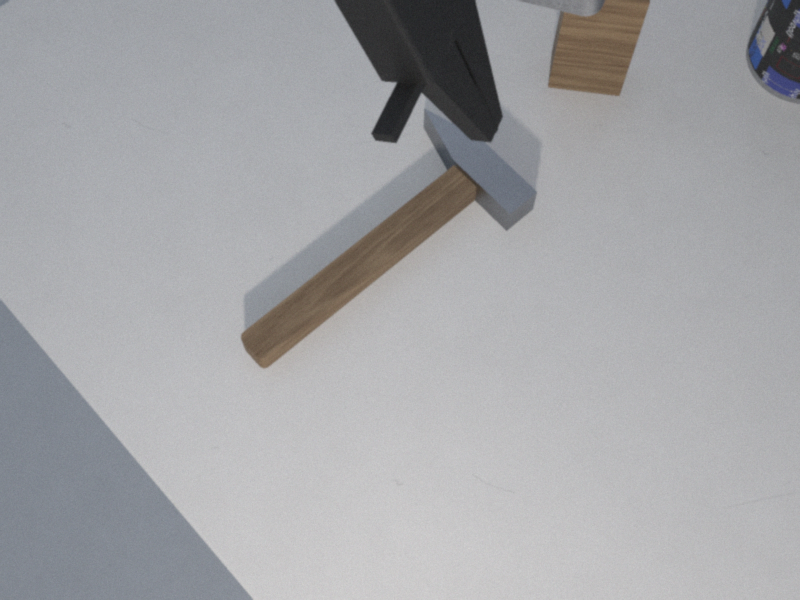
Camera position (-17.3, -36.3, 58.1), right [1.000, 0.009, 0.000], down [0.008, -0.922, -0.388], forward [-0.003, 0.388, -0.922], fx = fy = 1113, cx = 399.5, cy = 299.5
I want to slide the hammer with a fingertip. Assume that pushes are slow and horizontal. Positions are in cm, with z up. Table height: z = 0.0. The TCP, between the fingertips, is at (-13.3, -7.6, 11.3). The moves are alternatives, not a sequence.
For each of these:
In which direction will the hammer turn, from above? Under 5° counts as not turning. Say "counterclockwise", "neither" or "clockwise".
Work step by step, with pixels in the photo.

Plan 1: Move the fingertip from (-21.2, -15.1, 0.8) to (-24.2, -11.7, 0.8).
Center of mass: (468, 183)
Path: (332, 347) to (280, 291)
Looking along the push, its line passes 12.4 cm left of the center of mass.
Pushing on the left turns it clockwise.
Answer: clockwise

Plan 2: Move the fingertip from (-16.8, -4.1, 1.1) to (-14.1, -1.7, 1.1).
Center of mass: (468, 183)
Path: (413, 170) to (458, 134)
Looking along the push, its line passes 2.8 cm left of the center of mass.
Pushing on the left turns it clockwise.
Answer: clockwise
